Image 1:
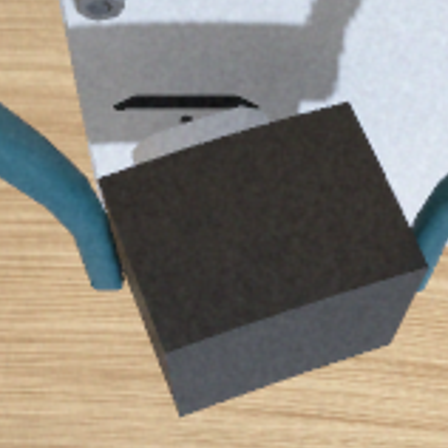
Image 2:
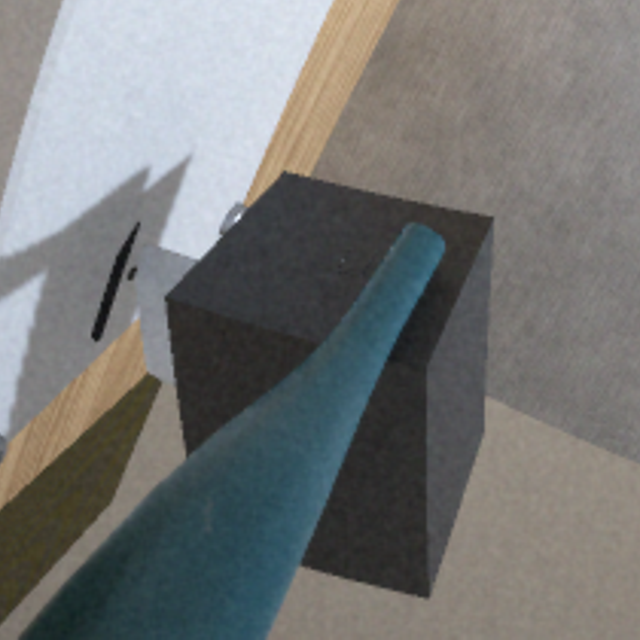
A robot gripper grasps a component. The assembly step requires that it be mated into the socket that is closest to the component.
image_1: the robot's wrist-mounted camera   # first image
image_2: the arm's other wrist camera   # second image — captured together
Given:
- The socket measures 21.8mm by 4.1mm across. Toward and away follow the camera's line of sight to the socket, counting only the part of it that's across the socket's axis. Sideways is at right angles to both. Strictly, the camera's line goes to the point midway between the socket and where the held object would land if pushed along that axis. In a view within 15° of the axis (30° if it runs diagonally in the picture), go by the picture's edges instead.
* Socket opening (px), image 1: (186, 101)
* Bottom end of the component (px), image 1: (196, 124)
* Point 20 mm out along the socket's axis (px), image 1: (182, 214)
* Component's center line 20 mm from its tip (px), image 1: (245, 236)
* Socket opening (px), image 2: (111, 289)
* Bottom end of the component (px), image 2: (145, 319)
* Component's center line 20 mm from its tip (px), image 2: (304, 369)
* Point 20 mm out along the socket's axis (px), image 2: (253, 384)
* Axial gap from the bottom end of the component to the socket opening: 6 mm
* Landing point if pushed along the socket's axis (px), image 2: (103, 289)
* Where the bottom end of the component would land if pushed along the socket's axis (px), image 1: (197, 92)
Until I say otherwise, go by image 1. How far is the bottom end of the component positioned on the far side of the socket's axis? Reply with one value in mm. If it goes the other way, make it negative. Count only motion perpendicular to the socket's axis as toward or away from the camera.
-3
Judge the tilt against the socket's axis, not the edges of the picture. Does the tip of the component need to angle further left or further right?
Further right
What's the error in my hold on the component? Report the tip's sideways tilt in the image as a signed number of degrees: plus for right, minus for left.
-21°
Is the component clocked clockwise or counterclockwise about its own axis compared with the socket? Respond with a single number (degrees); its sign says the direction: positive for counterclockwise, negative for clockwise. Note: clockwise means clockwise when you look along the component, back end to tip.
2
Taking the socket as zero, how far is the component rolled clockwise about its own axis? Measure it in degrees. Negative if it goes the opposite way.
-2
